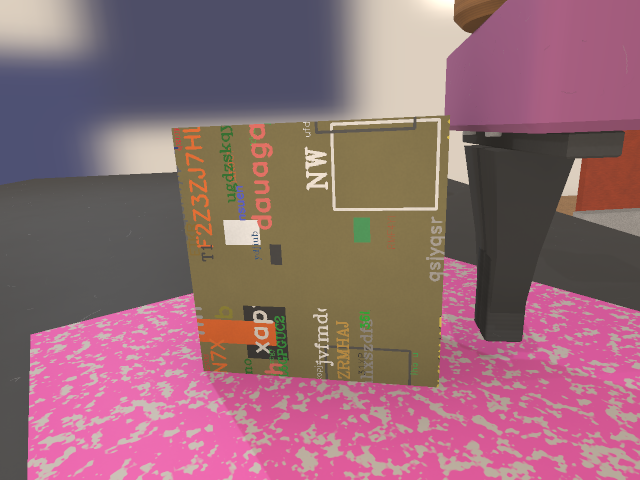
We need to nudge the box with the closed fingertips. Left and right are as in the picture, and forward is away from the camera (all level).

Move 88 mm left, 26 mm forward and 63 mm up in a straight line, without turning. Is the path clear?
No
